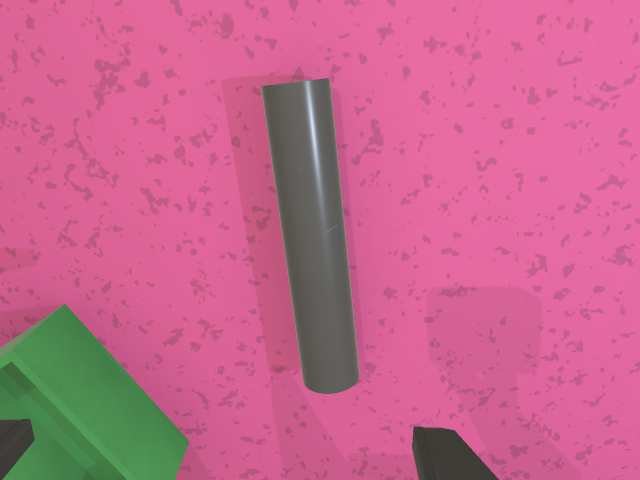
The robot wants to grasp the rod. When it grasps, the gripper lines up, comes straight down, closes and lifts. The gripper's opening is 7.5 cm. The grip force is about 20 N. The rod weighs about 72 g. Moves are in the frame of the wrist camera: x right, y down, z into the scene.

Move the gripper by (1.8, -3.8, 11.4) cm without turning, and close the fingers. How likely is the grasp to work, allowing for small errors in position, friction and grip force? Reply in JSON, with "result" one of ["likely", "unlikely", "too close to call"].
{"result": "too close to call"}
